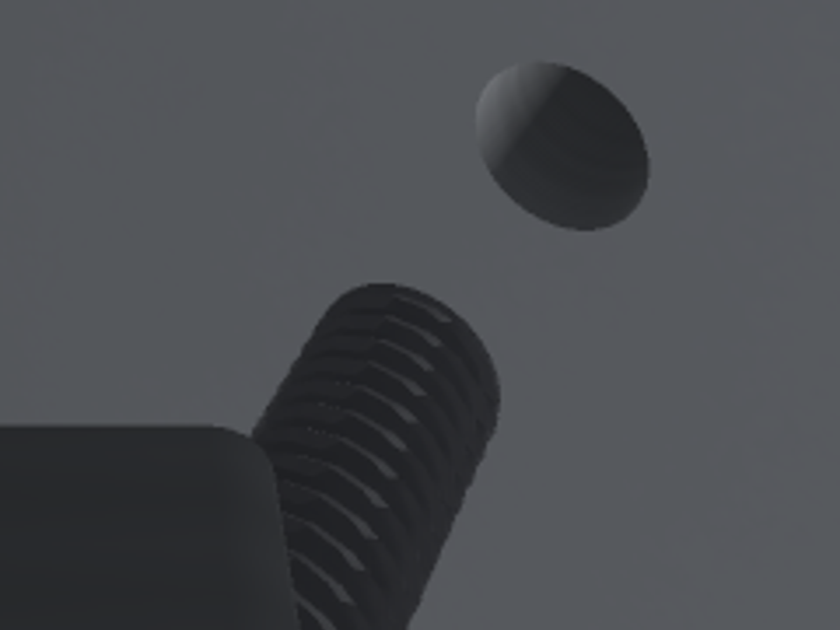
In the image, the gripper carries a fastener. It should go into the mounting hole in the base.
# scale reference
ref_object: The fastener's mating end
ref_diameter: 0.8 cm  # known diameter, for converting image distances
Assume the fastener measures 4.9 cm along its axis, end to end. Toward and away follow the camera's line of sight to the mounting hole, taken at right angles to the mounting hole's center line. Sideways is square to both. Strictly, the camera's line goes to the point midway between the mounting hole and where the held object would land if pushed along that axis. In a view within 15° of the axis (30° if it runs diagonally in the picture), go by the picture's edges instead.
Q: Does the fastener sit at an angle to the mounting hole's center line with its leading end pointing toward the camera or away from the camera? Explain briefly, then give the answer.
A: If it were straight, the fastener would be seen about 42° from end-on
It's seen about 39° from end-on
Its back end leans 42 - 39 = 3° toward the camera, so its leading end points away from the camera
Answer: away
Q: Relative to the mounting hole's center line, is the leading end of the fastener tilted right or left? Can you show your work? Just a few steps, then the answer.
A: Leading end at (408, 368)
10 mm back along its center line: (323, 531)
If it were straight, that would be at (302, 523)
The difference has a component of 21.8 px right
At about 30.3 px/mm, that's 21.8 / 30.3 = 0.7 mm
Its back end leans asin(0.7 / 10) = 4° that way, so its leading end points left
Answer: left
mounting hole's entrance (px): (559, 146)
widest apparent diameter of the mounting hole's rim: 193 px
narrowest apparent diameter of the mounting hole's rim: 145 px
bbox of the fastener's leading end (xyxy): [319, 280, 502, 457]
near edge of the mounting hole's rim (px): (602, 84)
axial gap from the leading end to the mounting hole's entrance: 19.0 mm
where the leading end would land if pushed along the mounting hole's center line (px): (561, 146)
